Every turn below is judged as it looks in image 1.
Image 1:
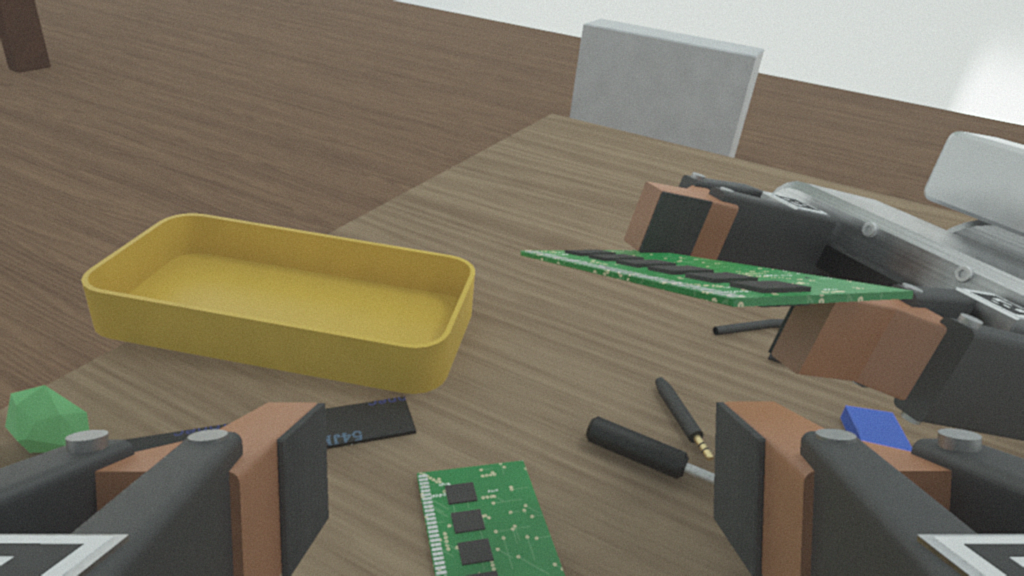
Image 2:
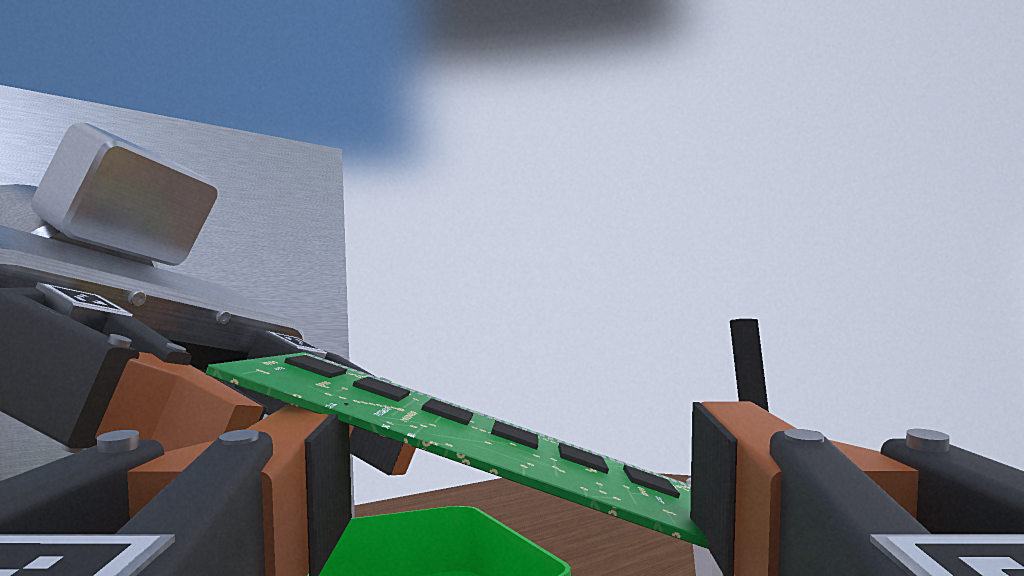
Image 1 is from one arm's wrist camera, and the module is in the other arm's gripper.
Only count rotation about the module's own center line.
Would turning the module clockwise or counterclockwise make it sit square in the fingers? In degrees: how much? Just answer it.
clockwise, 19°
